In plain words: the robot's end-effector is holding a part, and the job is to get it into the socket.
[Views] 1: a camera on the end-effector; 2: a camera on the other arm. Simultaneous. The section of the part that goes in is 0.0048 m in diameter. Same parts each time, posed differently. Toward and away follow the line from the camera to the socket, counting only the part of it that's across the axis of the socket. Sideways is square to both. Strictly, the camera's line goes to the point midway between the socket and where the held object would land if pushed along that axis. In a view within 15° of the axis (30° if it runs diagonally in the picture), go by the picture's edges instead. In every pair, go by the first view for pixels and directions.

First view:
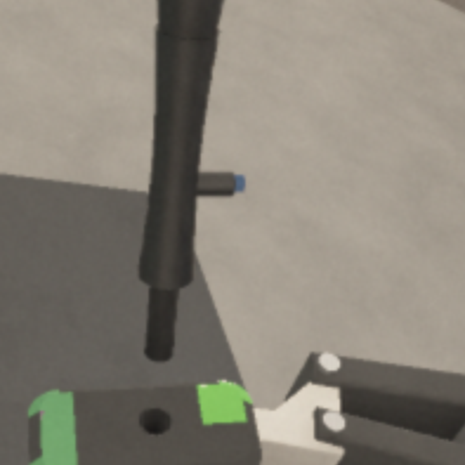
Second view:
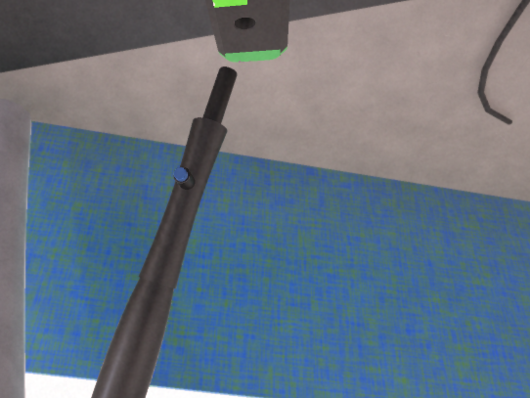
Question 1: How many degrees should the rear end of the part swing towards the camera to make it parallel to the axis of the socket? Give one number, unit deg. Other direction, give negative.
18
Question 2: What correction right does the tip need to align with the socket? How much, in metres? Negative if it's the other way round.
0.001
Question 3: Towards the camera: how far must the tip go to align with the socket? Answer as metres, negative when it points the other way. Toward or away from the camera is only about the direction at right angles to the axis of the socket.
0.004
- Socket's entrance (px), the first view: (155, 420)
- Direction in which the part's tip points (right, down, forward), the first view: [-0.08, 0.83, 0.55]
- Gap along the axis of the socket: 0.013 m

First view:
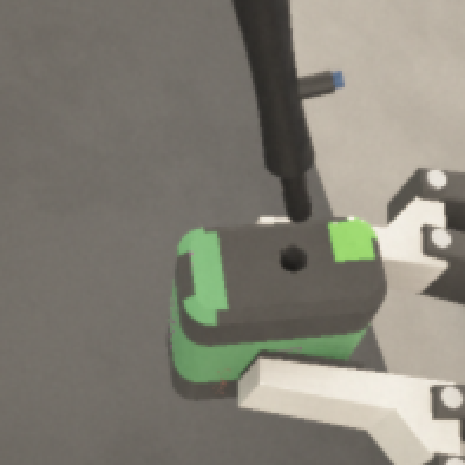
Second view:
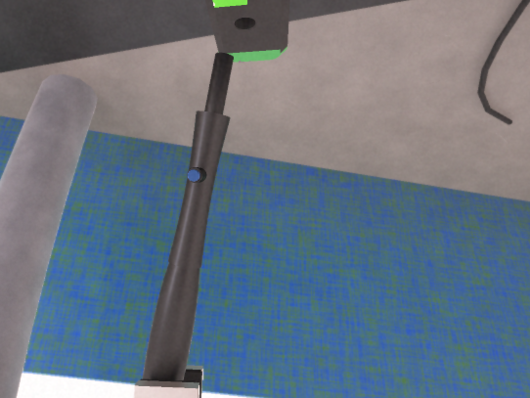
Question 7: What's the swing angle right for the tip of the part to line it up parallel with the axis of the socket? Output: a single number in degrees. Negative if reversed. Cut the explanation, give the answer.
-18
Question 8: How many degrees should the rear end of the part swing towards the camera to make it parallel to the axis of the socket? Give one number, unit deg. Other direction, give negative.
6
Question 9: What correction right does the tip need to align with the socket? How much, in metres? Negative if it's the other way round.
0.002
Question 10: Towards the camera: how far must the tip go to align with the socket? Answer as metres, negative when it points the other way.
0.005
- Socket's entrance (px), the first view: (293, 258)
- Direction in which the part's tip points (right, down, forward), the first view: [0.21, 0.54, 0.82]
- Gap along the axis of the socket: 0.009 m

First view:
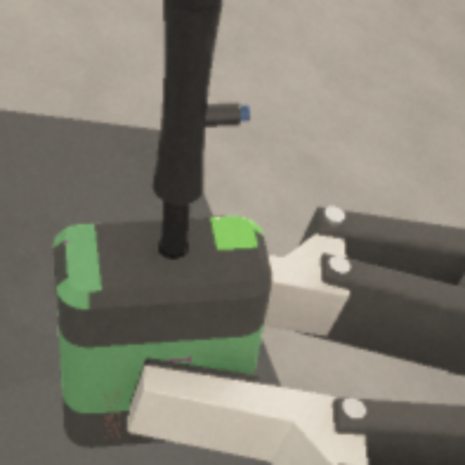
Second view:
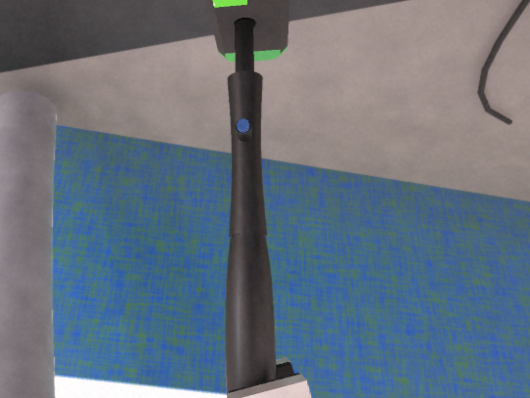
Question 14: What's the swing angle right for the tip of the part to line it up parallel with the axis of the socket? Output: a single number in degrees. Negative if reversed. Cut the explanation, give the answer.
0
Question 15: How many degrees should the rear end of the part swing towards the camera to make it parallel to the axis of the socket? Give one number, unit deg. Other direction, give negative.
0
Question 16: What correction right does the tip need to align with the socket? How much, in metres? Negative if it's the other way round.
0.000
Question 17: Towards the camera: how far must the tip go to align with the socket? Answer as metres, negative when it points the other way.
0.000
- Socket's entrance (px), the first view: (172, 247)
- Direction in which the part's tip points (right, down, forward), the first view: [-0.05, 0.61, 0.79]
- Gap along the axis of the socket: 0.000 m

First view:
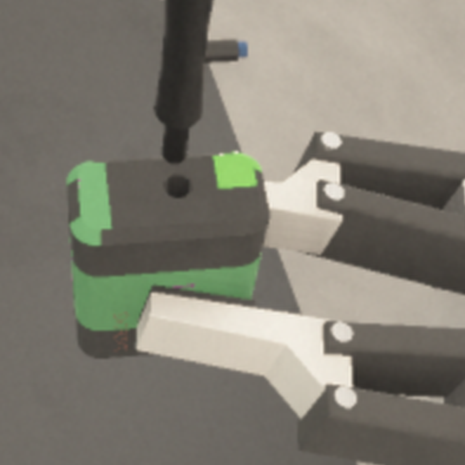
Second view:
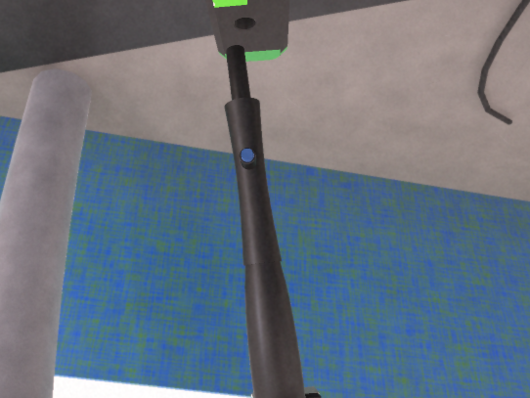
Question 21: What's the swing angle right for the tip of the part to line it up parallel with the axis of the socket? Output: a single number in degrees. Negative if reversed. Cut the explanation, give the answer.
0
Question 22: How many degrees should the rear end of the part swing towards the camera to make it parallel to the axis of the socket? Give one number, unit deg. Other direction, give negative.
-6
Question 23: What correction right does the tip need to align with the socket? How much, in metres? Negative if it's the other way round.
0.001
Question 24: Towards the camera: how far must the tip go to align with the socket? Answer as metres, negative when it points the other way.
0.003
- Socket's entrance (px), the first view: (177, 185)
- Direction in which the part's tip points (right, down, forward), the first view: [-0.05, 0.40, 0.92]
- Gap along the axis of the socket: 0.007 m
